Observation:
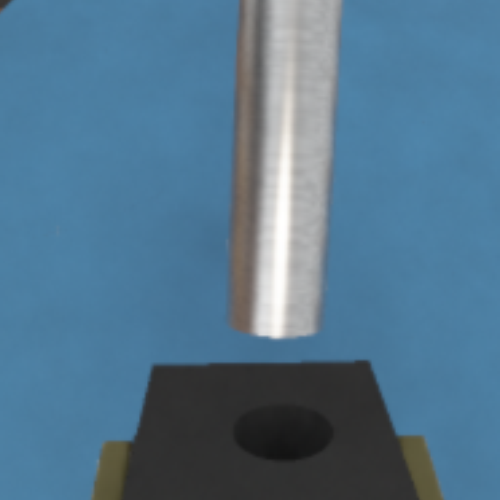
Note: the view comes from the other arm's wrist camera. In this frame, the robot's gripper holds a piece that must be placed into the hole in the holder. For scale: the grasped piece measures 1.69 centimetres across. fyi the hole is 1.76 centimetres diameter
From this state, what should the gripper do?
Tilt the piece's back end 2 deg left and 10 deg to the near side, pivoting on its tip. Shift the piece 1.6 mm right and 6.0 mm to the near side. Then push it straight in.
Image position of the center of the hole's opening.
[283, 430]
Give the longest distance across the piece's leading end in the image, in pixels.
99
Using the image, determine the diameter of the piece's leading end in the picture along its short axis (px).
26
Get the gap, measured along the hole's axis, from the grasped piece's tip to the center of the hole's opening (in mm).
18.0
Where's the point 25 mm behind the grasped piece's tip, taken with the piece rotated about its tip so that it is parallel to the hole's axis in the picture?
[276, 177]
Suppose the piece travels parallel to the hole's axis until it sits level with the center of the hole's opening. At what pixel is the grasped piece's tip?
[274, 412]
